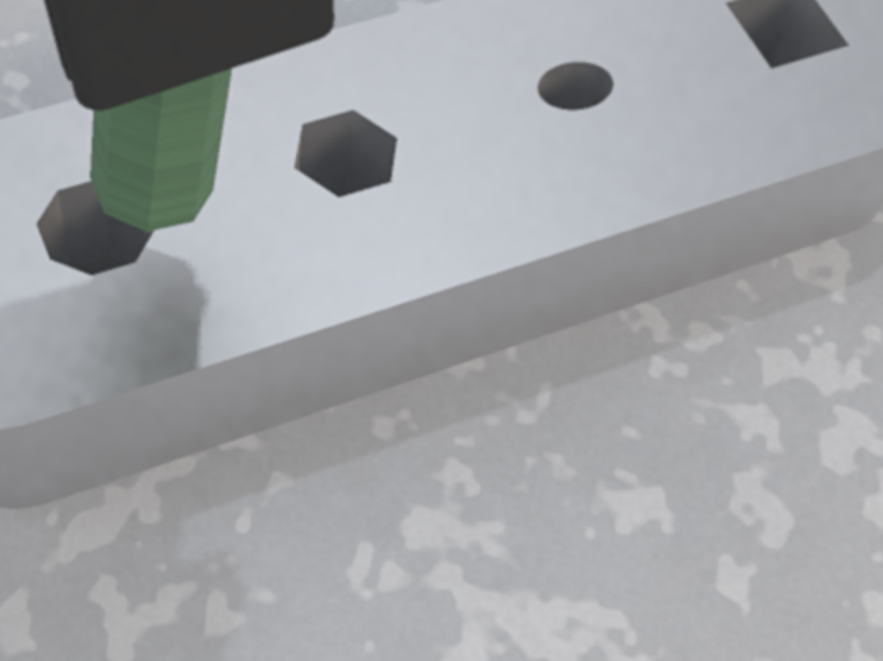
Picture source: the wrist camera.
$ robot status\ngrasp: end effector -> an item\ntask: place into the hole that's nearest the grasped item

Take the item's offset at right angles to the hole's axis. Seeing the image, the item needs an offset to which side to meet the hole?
The left
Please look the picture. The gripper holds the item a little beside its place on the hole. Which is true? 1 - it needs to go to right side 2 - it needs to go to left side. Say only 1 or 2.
2
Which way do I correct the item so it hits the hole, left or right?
left
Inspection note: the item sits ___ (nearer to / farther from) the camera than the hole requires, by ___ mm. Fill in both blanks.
Nearer to, 4 mm
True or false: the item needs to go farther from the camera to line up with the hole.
True
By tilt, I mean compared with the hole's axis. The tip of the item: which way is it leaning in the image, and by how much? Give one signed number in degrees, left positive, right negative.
6.7°
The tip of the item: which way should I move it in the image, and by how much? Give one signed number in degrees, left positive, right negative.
-6.7°
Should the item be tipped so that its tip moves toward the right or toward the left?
Its tip should move toward the right.
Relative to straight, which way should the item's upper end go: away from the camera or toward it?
Its upper end should go toward the camera.
